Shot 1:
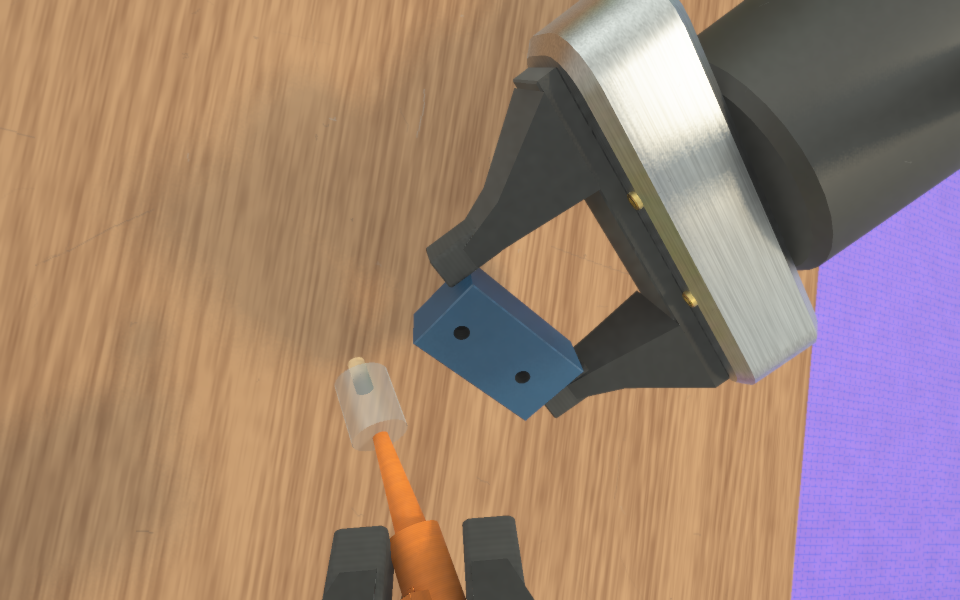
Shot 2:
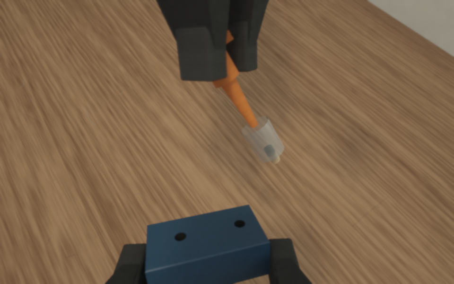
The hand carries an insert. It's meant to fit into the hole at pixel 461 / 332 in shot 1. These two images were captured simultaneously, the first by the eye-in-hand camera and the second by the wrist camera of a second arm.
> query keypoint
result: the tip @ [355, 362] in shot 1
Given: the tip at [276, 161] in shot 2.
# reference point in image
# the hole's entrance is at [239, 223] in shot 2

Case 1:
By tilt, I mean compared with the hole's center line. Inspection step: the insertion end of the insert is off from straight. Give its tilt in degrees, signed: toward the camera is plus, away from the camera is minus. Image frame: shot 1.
21°
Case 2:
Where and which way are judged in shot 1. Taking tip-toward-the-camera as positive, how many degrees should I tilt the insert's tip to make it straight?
-21 degrees
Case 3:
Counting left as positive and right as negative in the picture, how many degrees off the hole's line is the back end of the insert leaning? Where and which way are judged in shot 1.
-20°
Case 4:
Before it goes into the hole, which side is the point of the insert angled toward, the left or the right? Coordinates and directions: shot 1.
It's angled toward the left.
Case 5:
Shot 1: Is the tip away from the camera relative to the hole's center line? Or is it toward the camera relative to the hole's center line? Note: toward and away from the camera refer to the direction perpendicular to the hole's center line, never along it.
toward
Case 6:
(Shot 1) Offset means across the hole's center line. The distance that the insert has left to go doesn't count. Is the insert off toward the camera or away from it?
toward
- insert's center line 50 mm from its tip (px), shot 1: [427, 578]
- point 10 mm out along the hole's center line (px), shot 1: [464, 354]
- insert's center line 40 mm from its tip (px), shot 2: [229, 83]
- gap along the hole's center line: 17.1 mm
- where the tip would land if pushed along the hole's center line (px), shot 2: [275, 193]
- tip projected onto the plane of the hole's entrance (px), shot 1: [362, 324]
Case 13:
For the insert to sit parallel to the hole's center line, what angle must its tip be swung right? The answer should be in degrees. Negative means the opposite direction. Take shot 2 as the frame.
-28
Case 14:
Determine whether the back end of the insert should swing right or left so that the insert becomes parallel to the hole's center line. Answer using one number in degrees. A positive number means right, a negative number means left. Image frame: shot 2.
28
